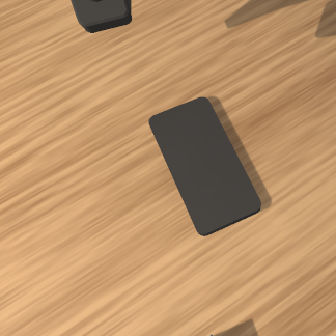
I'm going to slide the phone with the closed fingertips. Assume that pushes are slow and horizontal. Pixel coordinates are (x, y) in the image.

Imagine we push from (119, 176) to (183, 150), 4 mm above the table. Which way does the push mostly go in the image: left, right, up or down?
right

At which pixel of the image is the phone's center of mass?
(203, 162)

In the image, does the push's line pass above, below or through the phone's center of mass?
Above it

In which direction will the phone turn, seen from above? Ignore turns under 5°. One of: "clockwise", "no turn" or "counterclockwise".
clockwise
